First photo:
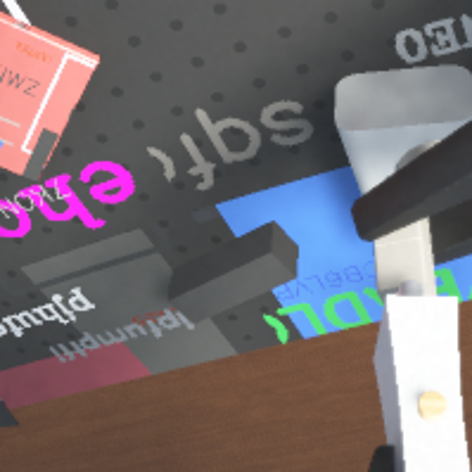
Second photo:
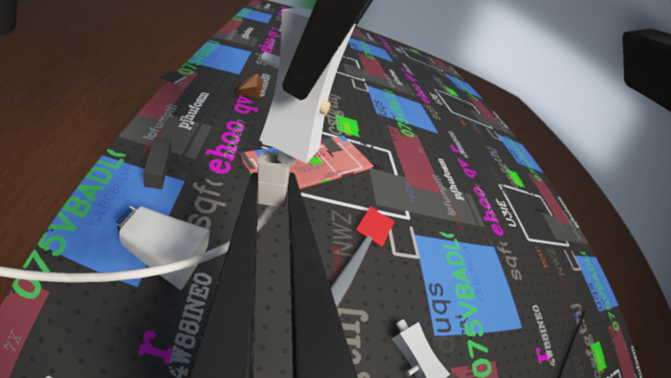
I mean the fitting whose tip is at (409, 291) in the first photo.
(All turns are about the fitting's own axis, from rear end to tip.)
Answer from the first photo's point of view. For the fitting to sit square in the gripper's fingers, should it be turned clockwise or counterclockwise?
counterclockwise
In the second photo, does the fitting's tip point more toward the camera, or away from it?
away
